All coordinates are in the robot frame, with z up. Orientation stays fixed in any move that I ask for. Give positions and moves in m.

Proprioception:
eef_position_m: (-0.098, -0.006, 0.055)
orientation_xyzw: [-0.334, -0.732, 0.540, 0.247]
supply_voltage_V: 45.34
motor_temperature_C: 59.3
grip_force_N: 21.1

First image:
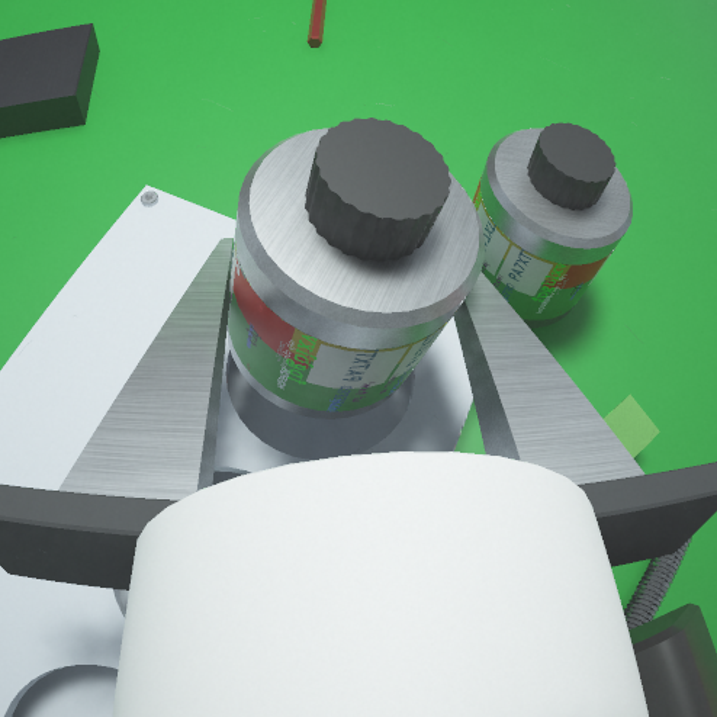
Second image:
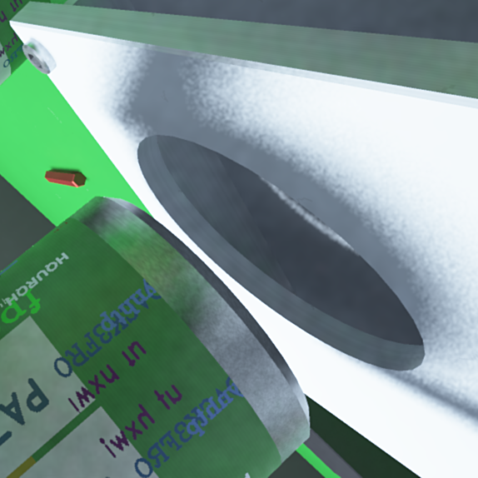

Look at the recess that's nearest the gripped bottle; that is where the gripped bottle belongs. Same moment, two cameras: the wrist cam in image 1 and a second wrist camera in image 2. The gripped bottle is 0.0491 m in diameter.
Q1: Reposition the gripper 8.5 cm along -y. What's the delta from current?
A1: (0.000, -0.085, 0.000)
